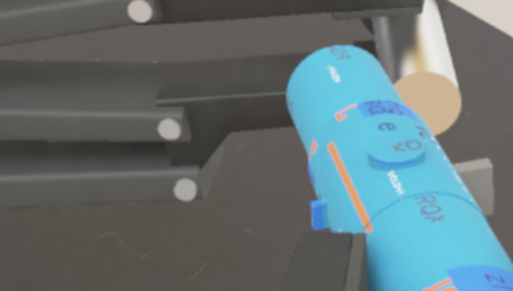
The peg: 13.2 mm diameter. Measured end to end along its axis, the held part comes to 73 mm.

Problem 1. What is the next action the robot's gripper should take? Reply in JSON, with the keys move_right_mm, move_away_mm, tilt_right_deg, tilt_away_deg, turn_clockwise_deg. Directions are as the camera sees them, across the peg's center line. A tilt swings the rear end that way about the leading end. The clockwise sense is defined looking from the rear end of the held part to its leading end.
{"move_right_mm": 14.3, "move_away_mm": 6.3, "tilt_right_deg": -11, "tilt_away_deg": 1, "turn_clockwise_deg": 0}
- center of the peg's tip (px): (423, 104)
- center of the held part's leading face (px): (336, 91)
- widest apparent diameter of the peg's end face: 76 px
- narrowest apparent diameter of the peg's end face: 65 px
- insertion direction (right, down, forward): [-0.04, -0.50, 0.87]
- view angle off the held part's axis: 29°
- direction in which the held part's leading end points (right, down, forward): [-0.23, -0.45, 0.86]
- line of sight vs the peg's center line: 30°
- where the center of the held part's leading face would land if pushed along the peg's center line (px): (336, 84)
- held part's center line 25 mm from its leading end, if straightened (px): (342, 171)
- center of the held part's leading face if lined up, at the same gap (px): (424, 112)
